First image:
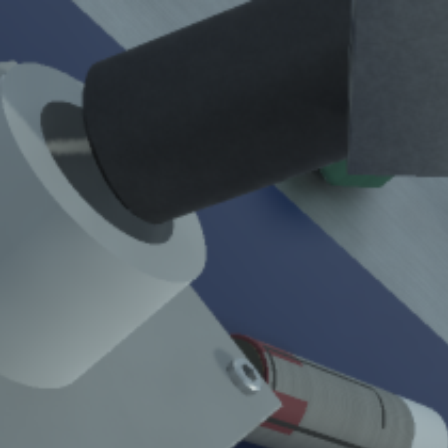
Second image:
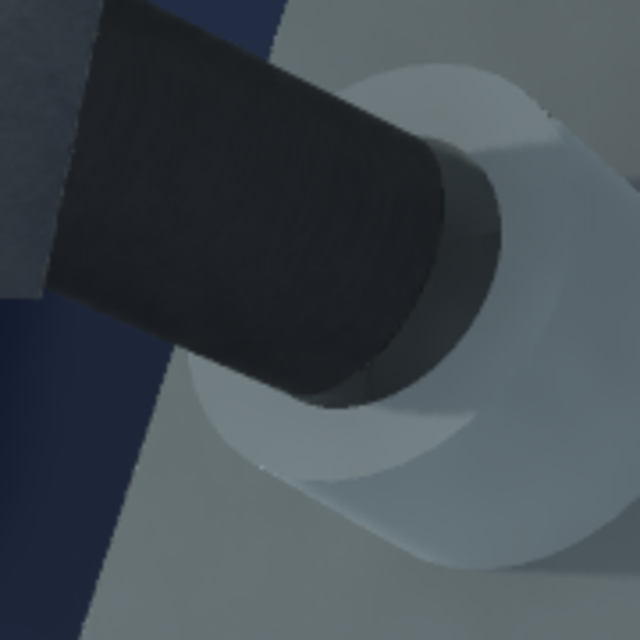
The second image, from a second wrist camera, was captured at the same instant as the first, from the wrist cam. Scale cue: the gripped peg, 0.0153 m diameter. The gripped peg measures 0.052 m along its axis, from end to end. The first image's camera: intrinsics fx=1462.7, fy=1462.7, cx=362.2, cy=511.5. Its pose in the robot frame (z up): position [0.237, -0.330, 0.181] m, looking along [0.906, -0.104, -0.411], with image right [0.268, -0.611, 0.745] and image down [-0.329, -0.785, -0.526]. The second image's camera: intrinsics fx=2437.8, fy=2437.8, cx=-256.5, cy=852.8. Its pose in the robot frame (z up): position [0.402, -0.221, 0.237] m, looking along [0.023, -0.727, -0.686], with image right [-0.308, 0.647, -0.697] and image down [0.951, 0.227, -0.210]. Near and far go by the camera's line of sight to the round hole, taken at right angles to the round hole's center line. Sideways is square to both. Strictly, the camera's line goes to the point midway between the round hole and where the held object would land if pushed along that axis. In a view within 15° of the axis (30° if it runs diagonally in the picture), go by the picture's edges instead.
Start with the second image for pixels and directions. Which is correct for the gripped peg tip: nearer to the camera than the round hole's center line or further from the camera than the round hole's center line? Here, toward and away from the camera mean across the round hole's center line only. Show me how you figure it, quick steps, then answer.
The second image: tip at (356, 270), round hole at (369, 272)
The first image: tip at (124, 145), round hole at (109, 172)
Let g be the gap along the axis, d the offset away from the second image's camera, and s the offset downward in the second image
s ≈ 0.3 mm
In the second image it looks 0.6 mm out along the axis: 0.64 g + 0.77 d = 0.6
In the first image it looks 2.7 mm out along the axis: 0.92 g - 0.23 d + 0.33 s = 2.7
Solving: g = 2.5 mm, d = -1.3 mm
Final answer: nearer
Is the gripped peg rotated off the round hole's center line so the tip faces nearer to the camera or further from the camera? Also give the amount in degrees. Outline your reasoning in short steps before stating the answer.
If it were straight, the gripped peg would be seen about 40° from end-on
It's seen about 58° from end-on
Its rear end leans 58 - 40 = 18° further from the camera, so its tip points nearer to the camera
Final answer: nearer, 18°
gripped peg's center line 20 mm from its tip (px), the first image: (320, 72)
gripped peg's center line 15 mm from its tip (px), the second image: (138, 168)
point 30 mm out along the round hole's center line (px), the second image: (46, 40)
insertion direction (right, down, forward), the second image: [0.70, 0.21, 0.69]
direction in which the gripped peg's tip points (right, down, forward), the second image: [0.88, 0.27, 0.40]
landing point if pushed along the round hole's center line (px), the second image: (379, 286)
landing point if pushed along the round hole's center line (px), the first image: (106, 162)
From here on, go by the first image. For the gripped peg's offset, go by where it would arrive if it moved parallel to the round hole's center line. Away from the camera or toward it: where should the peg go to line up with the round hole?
Toward it
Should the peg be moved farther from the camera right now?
No
